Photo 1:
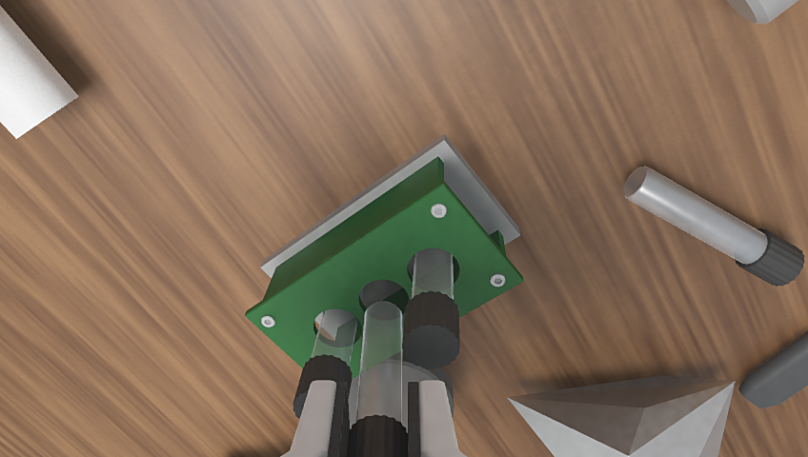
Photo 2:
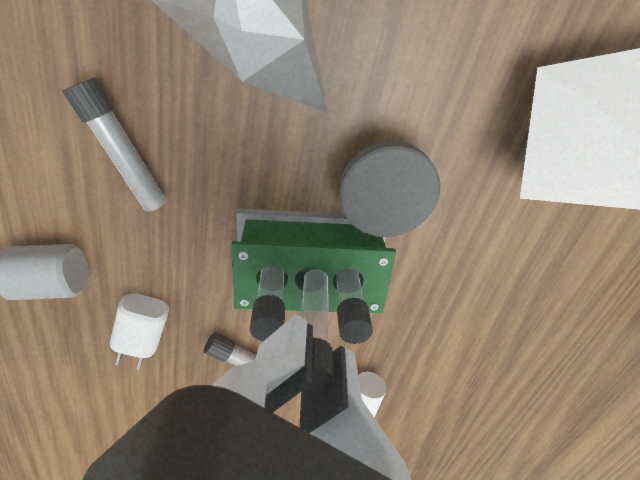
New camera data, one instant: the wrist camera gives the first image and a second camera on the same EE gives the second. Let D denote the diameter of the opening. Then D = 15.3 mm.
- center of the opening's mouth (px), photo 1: [383, 300]
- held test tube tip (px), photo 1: [383, 314]
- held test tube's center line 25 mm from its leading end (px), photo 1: [381, 372]
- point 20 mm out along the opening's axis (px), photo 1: [377, 344]
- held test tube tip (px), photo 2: [316, 277]
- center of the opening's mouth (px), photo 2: [310, 280]
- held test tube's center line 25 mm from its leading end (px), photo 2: [315, 312]
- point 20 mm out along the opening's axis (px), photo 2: [311, 308]
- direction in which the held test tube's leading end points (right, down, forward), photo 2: [0.00, -0.50, 0.86]
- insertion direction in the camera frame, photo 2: [-0.04, -0.53, 0.85]
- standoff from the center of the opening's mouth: 2 mm
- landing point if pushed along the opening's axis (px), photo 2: [315, 275]
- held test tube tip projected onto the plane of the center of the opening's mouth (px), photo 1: [384, 310]
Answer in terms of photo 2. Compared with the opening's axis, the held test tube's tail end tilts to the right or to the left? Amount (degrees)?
2 degrees left
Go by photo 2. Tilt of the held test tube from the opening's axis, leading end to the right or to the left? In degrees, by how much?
2 degrees right
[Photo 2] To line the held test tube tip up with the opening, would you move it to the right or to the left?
left
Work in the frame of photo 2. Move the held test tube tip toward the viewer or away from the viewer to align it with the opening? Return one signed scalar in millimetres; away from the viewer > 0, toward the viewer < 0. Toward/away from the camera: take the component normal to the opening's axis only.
3
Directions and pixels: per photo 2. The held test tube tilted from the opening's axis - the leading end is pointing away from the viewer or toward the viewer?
away
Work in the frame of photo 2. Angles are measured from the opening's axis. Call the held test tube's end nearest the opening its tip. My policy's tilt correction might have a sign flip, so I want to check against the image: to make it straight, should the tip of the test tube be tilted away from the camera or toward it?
The tip should be tilted toward the camera.
